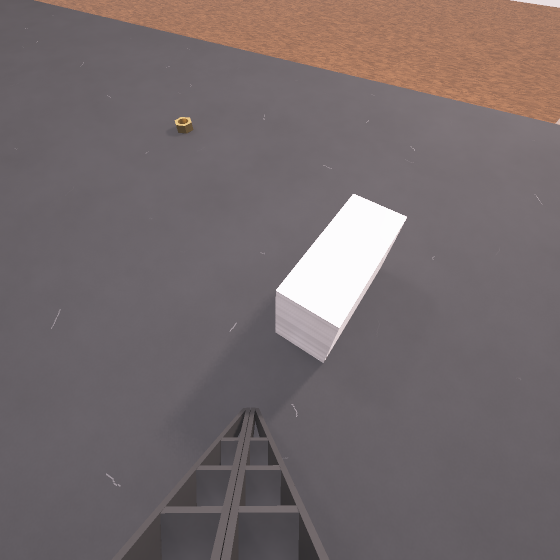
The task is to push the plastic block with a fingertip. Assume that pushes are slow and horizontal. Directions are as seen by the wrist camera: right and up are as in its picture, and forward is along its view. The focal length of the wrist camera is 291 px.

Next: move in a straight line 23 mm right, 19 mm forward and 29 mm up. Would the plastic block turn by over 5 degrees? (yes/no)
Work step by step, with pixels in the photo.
The push goes from (250, 413) to (302, 335).
In the photo, it goes mostly up.
The center of mass is at (338, 277). Projected to the push's height, it's at (334, 290).
The push's line passes through the center of mass.
Pushing up, through the center of mass, slides it with almost no turn.
Answer: no
